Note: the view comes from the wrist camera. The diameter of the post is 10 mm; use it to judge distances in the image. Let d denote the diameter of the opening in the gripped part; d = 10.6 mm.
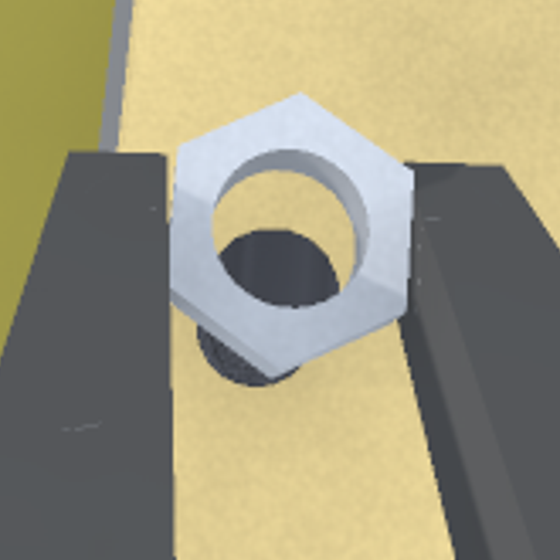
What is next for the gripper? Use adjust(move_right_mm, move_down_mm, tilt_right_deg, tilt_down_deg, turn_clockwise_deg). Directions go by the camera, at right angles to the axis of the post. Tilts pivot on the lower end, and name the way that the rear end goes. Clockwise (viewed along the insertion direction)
adjust(-0.2, 2.9, 0, 0, 0)
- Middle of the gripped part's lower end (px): (281, 244)
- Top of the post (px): (274, 294)
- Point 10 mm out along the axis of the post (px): (285, 277)
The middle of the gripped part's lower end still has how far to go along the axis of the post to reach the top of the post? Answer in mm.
Can't tell exactly from nearly end-on: about 1 to 17 mm. A look from the side would settle it.
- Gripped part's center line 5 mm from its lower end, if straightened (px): (286, 234)
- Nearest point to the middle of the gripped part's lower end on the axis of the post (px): (280, 285)
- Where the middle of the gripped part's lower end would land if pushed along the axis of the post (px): (275, 254)
